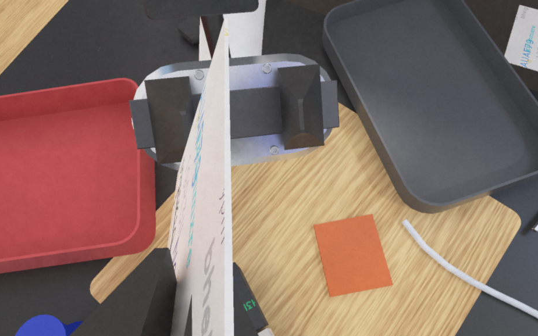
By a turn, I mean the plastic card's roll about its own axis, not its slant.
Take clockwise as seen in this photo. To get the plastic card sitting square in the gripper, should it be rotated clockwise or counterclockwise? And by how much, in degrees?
counterclockwise, 20.5°

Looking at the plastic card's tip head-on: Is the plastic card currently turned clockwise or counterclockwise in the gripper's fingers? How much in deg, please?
counterclockwise, 20.5°
